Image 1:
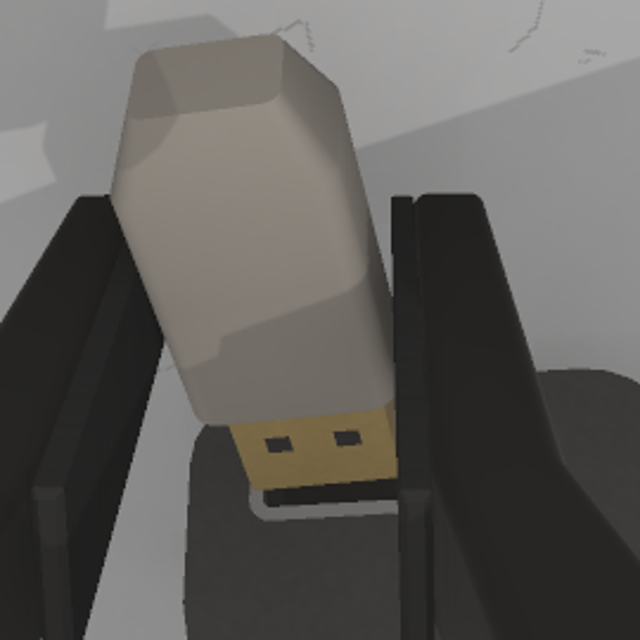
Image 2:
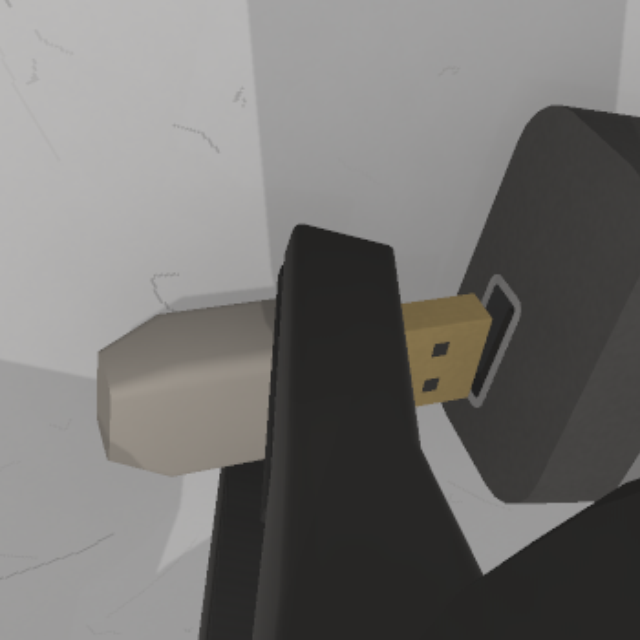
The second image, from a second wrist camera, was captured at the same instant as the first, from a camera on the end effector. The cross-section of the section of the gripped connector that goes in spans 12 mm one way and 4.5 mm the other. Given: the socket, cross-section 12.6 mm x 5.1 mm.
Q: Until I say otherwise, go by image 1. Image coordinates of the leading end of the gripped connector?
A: [328, 458]
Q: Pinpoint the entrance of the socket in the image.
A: [342, 473]
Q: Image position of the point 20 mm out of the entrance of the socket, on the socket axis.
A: [334, 285]
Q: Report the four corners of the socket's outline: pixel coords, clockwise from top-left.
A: [263, 450], [418, 440], [426, 498], [263, 508]
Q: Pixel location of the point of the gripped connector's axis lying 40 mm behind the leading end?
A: [209, 85]
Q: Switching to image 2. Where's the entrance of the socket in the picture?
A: [486, 341]
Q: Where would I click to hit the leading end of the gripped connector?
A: [472, 345]
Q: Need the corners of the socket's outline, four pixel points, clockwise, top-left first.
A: [496, 281], [516, 309], [477, 400], [459, 370]
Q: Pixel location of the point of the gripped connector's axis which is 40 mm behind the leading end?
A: [112, 404]
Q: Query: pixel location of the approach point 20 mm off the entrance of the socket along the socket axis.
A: [320, 334]
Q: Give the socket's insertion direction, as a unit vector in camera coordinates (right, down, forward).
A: [0.92, 0.08, 0.38]
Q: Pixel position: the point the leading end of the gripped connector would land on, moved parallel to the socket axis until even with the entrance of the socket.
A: [481, 346]
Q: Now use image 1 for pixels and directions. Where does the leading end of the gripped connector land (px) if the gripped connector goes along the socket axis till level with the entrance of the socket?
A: [328, 468]
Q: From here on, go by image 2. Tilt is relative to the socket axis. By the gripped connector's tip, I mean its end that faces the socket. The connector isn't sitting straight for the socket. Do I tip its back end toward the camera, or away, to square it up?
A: Toward
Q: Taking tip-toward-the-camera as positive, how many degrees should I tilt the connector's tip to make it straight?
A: -2 degrees
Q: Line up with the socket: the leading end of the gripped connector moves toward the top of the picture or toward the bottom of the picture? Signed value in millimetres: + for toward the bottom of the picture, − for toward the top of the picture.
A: -0.6
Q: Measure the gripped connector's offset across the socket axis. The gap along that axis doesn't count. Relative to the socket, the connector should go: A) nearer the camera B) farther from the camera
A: A
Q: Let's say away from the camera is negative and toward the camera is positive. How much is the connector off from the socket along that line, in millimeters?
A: -1.1 mm
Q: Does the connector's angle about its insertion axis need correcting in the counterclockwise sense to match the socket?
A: Yes.
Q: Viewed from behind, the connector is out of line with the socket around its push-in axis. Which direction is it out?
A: Clockwise
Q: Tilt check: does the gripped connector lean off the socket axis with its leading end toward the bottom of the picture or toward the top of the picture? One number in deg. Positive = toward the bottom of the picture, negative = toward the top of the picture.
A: -10
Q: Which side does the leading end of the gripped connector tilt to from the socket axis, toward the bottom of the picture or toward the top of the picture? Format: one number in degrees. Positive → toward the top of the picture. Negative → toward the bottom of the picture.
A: 10
